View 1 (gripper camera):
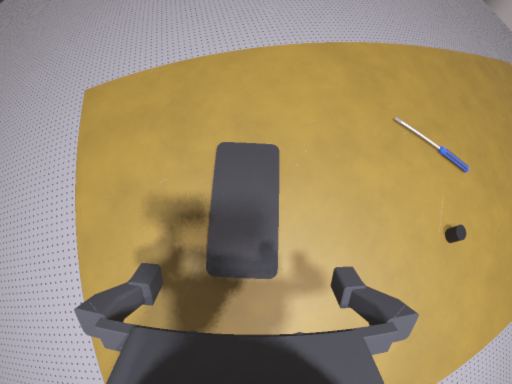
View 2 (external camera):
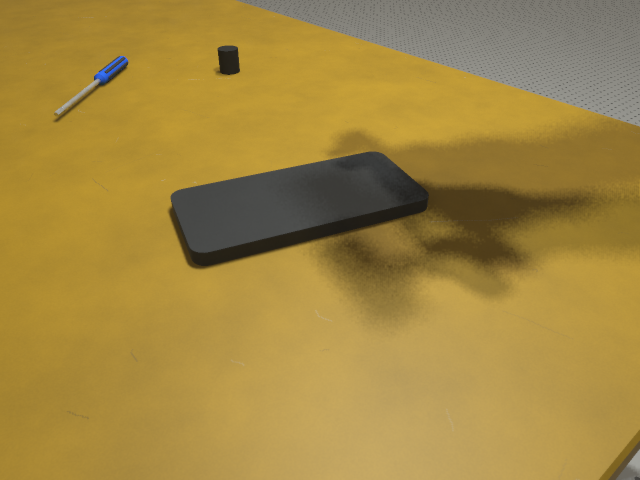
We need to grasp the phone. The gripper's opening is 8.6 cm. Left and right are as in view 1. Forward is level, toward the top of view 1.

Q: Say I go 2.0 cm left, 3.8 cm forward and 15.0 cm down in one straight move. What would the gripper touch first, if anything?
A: The phone
